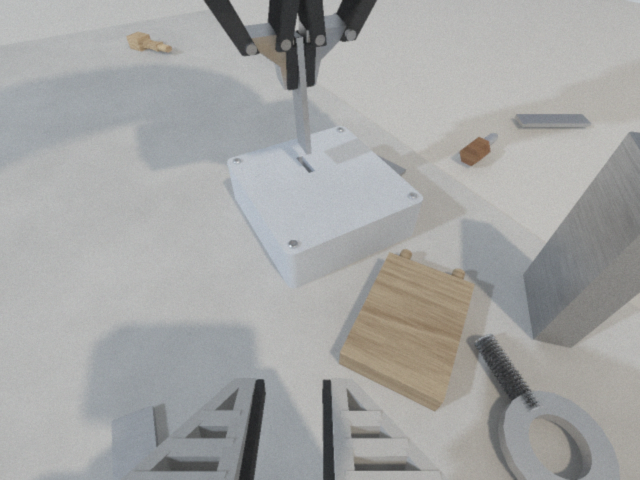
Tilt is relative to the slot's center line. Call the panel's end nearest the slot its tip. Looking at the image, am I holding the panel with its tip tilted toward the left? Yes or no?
No
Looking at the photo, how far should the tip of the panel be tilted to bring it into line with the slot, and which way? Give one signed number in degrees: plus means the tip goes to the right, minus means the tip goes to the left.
-4°
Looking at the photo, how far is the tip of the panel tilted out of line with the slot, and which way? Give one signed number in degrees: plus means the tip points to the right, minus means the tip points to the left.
4°
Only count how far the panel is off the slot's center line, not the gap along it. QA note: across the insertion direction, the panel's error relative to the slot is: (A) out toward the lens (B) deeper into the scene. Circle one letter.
A
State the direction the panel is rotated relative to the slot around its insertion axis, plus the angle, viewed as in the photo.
clockwise, 8°
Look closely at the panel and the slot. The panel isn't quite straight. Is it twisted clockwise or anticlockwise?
clockwise
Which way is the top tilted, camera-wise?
Away from the camera.
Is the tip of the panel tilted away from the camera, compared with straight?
No
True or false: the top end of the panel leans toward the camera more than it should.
False
